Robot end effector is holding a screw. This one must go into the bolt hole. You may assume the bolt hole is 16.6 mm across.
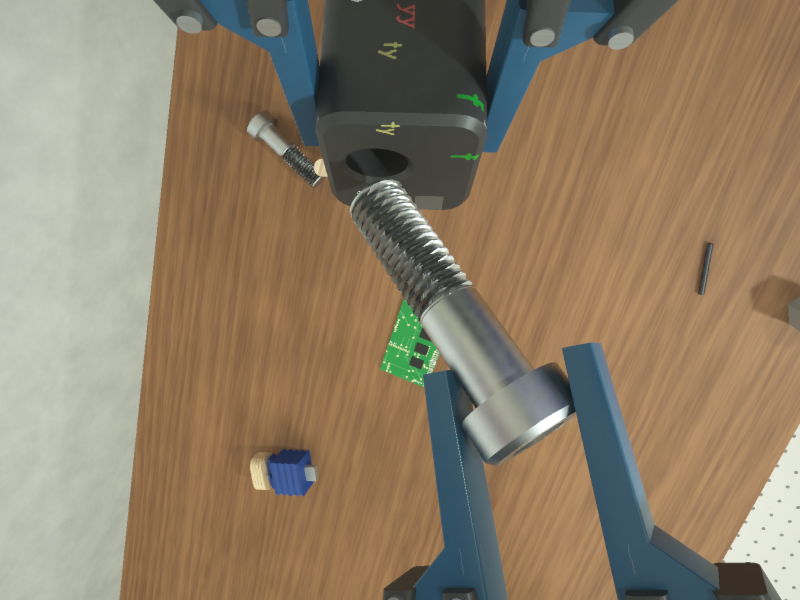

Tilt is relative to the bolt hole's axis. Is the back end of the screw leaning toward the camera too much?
Yes
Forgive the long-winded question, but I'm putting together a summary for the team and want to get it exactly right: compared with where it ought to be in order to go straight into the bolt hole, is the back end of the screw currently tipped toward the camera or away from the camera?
Toward
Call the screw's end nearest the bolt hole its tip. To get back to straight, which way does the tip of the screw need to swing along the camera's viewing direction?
Toward the camera
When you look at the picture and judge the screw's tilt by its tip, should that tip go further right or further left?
The tip should go further right.
